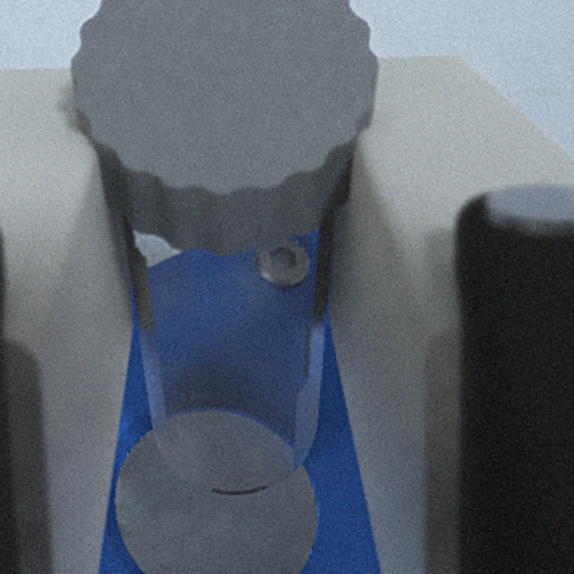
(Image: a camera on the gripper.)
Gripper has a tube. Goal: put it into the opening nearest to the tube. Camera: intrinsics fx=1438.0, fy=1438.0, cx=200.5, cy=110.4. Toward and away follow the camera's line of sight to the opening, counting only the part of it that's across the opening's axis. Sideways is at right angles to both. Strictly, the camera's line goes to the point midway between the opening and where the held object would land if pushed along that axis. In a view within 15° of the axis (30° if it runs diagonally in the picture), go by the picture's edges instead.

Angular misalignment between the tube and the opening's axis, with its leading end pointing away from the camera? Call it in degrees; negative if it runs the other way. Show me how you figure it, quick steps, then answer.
Leading end at (234, 420)
30 mm back along its center line: (229, 233)
If it were straight, that would be at (314, 232)
The difference has a component of 31.1 px closer to the camera
At about 12.83 px/mm, that's 31.1 / 12.83 = 2.4 mm
Its top leans asin(2.4 / 30) = 5° that way, so its leading end points farther from the camera
Final answer: 5
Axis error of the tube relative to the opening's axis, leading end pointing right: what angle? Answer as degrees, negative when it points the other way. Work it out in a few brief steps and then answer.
Leading end at (234, 420)
30 mm back along its center line: (229, 233)
If it were straight, that would be at (314, 232)
The difference has a component of 77.9 px left
At about 15.34 px/mm, that's 77.9 / 15.34 = 5.1 mm
Its top leans asin(5.1 / 30) = 10° that way, so its leading end points right
Final answer: 10
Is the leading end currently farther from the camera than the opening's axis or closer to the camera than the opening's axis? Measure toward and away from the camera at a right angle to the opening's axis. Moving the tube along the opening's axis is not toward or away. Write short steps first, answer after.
Leading end at (234, 420), opening at (220, 499)
Gap along the axis ≈ 1.3 mm
Pushed straight in, it lands at (231, 426)
Its miss has a component of 71.3 px farther from the camera
Scale that way ≈ 11.43 px/mm
Offset = 71.3 / 11.43 = 6.2 mm
Final answer: farther
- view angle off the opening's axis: 23°
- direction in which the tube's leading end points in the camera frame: [0.03, 0.58, 0.81]
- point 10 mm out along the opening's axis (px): (242, 450)
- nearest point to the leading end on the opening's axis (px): (222, 493)
